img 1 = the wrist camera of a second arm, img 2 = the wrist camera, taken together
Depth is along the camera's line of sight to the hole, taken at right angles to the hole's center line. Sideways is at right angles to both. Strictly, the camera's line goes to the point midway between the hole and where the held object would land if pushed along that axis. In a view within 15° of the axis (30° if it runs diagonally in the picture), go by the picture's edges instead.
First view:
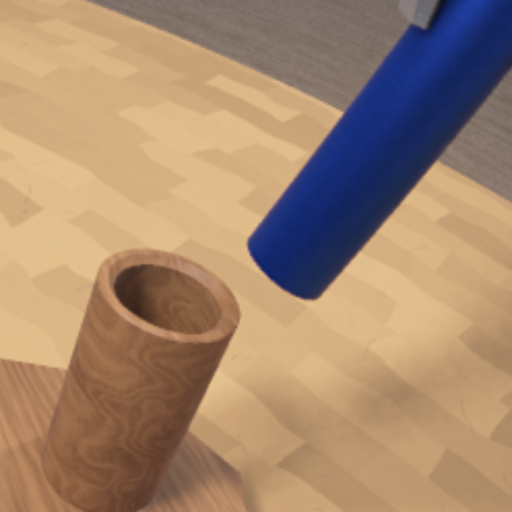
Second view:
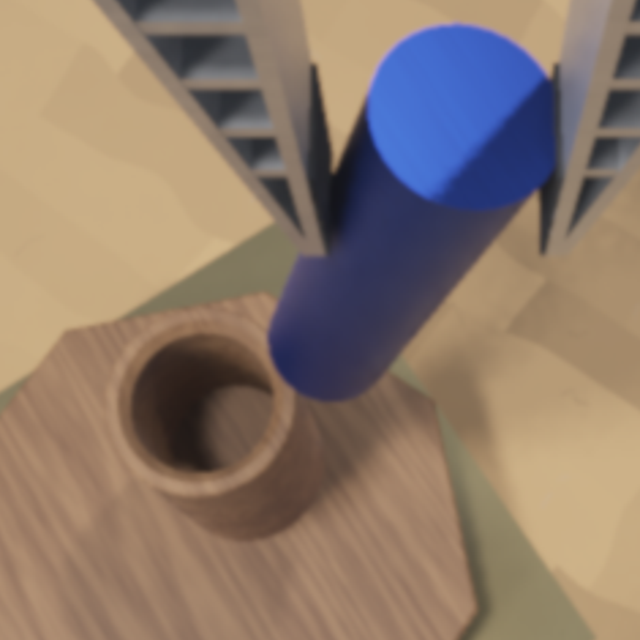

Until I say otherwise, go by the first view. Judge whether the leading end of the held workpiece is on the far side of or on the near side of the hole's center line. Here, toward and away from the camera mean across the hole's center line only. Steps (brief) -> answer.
The first view: leading end at (284, 266), hole at (170, 291)
The second view: leading end at (330, 340), hole at (200, 399)
Let g be the gap along the axis, d the offset away from the first view's camera, and s the offset to the right in the first view
s ≈ 23.1 mm
In the first view it looks 16.1 mm out along the axis: 0.84 g + 0.54 d - 0.04 s = 16.1
In the second view it looks 24.9 mm across the axis (right is positive): 0.76 d + 0.65 s = 24.9
Solving: g = 11.9 mm, d = 13.0 mm
Answer: far side

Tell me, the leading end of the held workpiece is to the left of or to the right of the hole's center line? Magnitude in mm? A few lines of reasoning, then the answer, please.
Leading end at (284, 266), hole at (170, 291)
Gap along the axis ≈ 12.0 mm
Pushed straight in, it lands at (266, 304)
Its miss has a component of 93.6 px right
Scale that way ≈ 4.04 px/mm
Offset = 93.6 / 4.04 = 23.2 mm
Answer: right, 23.2 mm

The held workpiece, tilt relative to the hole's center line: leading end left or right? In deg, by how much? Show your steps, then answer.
Leading end at (284, 266)
50 mm back along its center line: (411, 109)
If it were straight, that would be at (366, 84)
The difference has a component of 52.2 px right
At about 4.55 px/mm, that's 52.2 / 4.55 = 11.5 mm
Its tail end leans asin(11.5 / 50) = 13° that way, so its leading end points left
Answer: left, 13°

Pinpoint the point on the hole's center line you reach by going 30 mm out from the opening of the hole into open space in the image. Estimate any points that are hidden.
(211, 185)

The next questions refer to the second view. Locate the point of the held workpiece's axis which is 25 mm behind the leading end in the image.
(354, 300)

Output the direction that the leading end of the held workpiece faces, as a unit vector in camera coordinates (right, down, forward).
[-0.23, 0.29, 0.93]

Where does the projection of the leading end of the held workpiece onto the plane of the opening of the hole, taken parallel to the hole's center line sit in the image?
(334, 357)
